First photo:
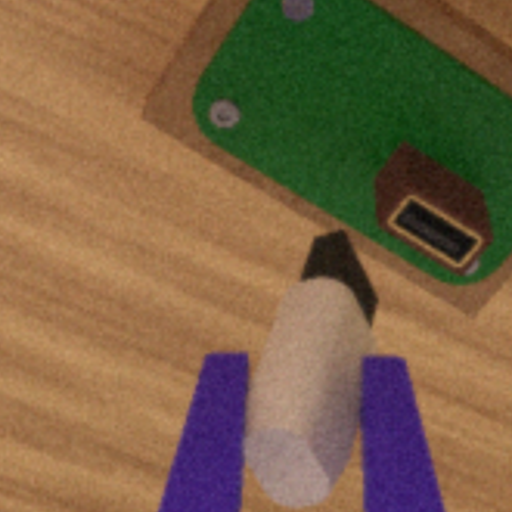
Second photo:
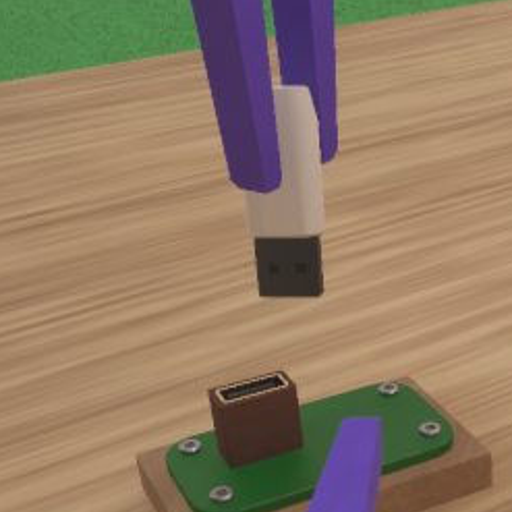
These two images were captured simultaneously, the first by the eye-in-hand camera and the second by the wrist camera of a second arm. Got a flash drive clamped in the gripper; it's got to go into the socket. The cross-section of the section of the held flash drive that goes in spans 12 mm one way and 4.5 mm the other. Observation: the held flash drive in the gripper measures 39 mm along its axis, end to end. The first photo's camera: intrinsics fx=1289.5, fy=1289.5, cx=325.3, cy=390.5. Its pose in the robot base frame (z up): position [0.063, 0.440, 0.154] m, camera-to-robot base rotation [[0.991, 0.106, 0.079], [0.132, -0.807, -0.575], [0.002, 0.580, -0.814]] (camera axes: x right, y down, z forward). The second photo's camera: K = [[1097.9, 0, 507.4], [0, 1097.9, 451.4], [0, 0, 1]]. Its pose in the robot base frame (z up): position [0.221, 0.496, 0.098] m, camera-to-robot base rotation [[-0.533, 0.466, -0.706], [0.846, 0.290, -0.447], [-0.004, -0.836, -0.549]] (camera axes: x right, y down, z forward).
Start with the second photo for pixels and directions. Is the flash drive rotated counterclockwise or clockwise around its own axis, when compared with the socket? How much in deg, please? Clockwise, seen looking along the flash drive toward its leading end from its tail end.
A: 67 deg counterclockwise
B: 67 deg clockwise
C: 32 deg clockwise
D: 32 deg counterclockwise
C
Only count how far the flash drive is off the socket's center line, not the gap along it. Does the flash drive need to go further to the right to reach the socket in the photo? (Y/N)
N
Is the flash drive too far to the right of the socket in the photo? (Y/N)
Y
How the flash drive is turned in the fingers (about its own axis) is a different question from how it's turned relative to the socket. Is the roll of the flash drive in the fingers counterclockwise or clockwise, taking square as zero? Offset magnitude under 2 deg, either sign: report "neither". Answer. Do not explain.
Counterclockwise
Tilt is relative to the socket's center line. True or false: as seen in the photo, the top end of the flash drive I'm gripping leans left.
False
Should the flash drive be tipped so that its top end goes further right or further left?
left
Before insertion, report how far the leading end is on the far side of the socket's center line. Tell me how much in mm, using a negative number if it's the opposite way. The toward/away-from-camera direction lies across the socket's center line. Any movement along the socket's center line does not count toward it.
8.6
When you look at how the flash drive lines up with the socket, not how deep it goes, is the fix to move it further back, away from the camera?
No
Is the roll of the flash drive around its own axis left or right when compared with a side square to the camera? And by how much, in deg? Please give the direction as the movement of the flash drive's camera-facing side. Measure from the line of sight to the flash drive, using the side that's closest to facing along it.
Left, 12 deg
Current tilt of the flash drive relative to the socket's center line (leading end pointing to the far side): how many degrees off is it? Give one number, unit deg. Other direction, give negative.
-12
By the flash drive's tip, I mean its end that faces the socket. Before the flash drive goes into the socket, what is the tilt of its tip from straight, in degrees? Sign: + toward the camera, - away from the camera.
+12°
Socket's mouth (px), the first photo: (435, 231)
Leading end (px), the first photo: (347, 268)
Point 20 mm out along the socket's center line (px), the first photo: (446, 305)
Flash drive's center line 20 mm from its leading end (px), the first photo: (318, 363)
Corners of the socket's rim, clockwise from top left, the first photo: (410, 197), (479, 240), (459, 264), (391, 222)
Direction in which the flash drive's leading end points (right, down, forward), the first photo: [0.19, -0.64, 0.74]
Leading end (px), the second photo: (291, 295)
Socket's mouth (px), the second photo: (252, 388)
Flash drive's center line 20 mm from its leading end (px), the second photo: (283, 190)
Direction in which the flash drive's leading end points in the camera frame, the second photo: [0.01, 0.93, 0.36]
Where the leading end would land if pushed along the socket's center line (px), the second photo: (300, 361)
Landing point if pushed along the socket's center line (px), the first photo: (345, 215)
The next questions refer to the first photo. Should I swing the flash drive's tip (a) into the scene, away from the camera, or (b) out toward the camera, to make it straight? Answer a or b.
a
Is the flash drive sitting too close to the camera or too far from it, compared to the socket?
Too close
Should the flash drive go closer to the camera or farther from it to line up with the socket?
Farther
